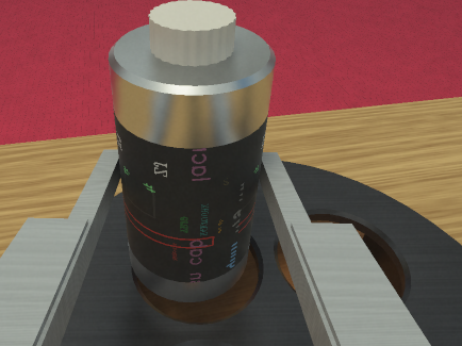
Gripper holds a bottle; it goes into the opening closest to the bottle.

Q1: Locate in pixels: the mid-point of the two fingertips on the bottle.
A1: (190, 161)
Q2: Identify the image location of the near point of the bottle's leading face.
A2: (186, 300)
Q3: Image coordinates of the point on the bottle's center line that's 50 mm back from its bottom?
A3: (189, 174)
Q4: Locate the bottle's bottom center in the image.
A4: (188, 249)
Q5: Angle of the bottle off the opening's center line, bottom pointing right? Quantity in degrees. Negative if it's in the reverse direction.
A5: 0
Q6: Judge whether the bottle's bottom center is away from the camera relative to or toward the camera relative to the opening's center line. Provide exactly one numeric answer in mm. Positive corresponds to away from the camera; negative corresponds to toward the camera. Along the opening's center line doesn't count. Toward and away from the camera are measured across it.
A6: 3.0
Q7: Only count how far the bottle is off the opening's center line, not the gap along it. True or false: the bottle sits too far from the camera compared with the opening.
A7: True
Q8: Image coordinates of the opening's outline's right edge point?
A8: (258, 261)
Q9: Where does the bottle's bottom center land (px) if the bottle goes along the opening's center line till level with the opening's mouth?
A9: (188, 254)
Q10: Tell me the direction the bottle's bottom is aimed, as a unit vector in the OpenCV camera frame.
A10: [-0.01, 0.83, 0.55]
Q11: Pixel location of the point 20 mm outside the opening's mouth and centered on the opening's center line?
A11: (198, 232)
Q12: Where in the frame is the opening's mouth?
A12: (197, 259)
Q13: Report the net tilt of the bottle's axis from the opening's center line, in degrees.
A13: 0 degrees
